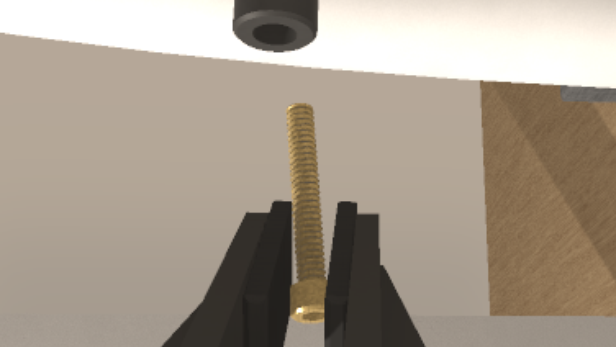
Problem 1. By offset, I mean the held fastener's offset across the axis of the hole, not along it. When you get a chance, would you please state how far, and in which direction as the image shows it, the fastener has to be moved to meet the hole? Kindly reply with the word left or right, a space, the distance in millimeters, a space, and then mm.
left 2.9 mm

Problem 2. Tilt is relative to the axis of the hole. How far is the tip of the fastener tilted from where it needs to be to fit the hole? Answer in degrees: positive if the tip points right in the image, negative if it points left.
-6°

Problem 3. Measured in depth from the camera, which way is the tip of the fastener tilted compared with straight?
Away from the camera

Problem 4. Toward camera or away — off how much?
13.4 mm away from the camera.

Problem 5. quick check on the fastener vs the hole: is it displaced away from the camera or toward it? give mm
away from the camera, 13.4 mm
